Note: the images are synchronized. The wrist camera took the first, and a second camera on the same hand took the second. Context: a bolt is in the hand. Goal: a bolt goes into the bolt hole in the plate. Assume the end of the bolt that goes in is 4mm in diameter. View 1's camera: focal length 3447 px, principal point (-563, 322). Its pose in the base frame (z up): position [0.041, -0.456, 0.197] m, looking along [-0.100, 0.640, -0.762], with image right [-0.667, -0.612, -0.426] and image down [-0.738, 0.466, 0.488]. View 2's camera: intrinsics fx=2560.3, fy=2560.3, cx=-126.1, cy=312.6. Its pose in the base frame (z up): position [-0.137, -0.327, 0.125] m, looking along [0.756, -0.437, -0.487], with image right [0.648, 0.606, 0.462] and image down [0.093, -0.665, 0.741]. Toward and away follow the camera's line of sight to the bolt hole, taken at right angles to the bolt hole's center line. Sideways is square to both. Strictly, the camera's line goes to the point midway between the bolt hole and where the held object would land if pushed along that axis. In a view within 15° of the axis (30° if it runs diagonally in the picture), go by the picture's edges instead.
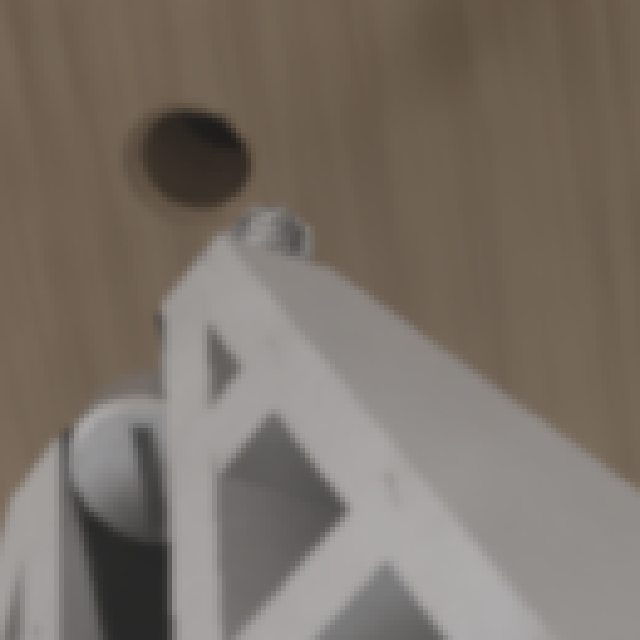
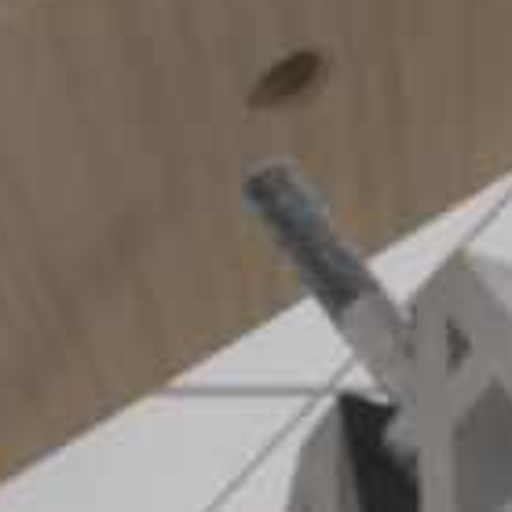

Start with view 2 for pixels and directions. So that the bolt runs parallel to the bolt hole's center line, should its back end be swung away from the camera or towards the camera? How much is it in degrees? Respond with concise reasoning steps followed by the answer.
If it were straight, the bolt would be seen about 63° from end-on
It's seen about 63° from end-on
Its back end leans 63 - 63 = 0°
Answer: 0°
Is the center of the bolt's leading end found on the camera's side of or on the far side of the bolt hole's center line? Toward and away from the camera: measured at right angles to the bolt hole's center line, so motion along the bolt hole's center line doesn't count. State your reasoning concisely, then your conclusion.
View 2: leading end at (262, 177), bolt hole at (288, 87)
View 1: leading end at (273, 239), bolt hole at (191, 165)
Let g be the gap along the axis, d the offset away from view 2's camera, and s the offset to the right in view 2
s ≈ -4.8 mm
In view 2 it looks 3.5 mm out along the axis: 0.88 g + 0.47 d + 0.01 s = 3.5
In view 1 it looks 1.2 mm out along the axis: 0.52 g - 0.58 d + 0.63 s = 1.2
Solving: g = 5.4 mm, d = -2.5 mm
Answer: camera's side
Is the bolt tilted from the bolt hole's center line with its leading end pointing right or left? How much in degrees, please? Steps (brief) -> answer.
Leading end at (262, 177)
10 mm back along its center line: (349, 294)
If it were straight, that would be at (349, 294)
The difference has a component of 0.0 px right
At about 16.56 px/mm, that's 0.0 / 16.56 = 0.0 mm
Its back end leans asin(0.0 / 10) = 0° that way
Answer: 0°
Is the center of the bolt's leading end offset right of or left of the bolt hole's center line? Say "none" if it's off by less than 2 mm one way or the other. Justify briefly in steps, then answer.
Leading end at (262, 177), bolt hole at (288, 87)
Gap along the axis ≈ 5.3 mm
Pushed straight in, it lands at (217, 117)
Its miss has a component of 75.0 px left
Scale that way ≈ 15.78 px/mm
Offset = 75.0 / 15.78 = 4.8 mm
Answer: left
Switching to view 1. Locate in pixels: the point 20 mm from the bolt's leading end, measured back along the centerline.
(163, 453)
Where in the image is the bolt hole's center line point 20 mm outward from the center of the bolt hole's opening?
(78, 364)
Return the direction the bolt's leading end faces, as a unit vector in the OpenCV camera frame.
[0.43, -0.49, 0.76]
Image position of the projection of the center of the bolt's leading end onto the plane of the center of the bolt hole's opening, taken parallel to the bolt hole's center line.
(299, 188)
